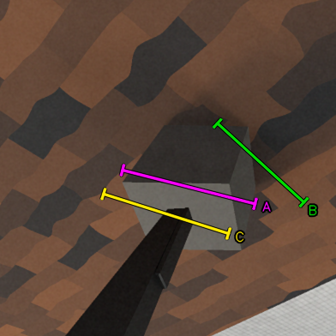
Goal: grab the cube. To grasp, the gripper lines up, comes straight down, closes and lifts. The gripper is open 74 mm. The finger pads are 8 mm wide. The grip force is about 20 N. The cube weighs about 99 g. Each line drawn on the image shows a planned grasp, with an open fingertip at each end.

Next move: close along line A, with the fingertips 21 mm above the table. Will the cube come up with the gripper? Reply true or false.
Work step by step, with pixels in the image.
Open fingertips: (122, 170) and (255, 203)
Way in: clear.
The fingers overlap it by 27 mm from their tips.
Width at the pads: 51 mm
Once gripped, the pads press on it about 15° from head-on.
Weight: about 99 g
Center of mass: (201, 185), 7 mm horizontally from the middle of where it's gripped
The pads can hold that.
Answer: true
